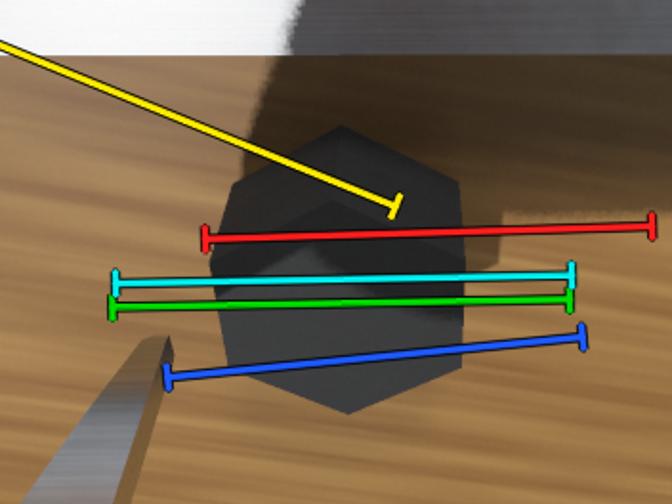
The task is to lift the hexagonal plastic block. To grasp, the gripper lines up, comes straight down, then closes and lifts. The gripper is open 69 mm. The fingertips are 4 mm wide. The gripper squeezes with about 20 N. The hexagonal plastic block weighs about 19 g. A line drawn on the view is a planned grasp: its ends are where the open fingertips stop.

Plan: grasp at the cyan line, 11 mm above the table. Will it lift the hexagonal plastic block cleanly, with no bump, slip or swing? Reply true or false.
true
